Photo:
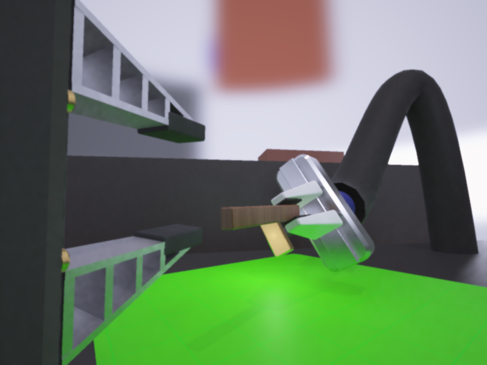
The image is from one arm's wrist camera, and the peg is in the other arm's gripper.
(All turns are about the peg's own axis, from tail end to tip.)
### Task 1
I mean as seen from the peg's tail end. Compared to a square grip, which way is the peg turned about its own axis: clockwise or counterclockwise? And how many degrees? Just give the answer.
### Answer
counterclockwise, 29°

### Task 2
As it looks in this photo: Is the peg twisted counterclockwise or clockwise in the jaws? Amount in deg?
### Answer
clockwise, 29°

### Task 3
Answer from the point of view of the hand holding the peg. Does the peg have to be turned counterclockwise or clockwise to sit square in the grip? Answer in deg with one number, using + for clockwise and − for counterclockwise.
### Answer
29

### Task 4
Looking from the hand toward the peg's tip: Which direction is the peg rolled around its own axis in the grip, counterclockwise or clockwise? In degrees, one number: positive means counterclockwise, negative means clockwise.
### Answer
29
